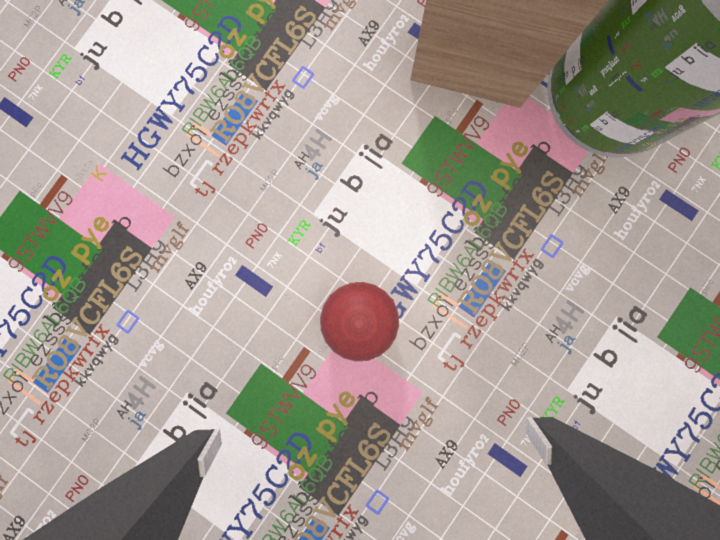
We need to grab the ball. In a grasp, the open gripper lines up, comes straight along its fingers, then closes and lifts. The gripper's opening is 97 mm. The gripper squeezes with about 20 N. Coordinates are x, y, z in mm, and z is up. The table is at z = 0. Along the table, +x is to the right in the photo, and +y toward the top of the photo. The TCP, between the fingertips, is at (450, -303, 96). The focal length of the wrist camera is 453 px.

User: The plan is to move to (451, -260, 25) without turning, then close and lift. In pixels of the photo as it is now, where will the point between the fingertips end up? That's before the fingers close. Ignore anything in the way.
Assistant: (373, 295)

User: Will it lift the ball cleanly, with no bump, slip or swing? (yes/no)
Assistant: no
